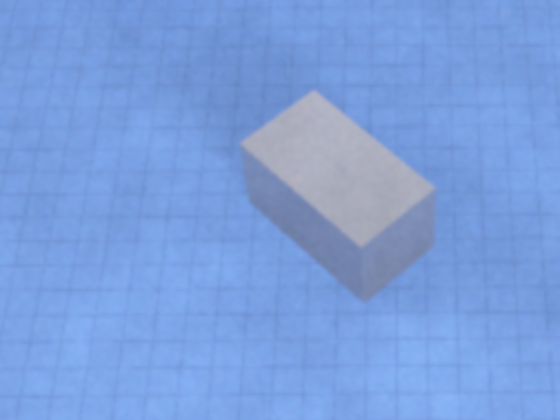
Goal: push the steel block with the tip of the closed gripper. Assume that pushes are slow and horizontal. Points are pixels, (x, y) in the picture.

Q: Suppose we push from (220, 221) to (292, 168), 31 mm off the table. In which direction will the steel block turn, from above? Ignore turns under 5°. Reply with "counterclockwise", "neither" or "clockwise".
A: clockwise
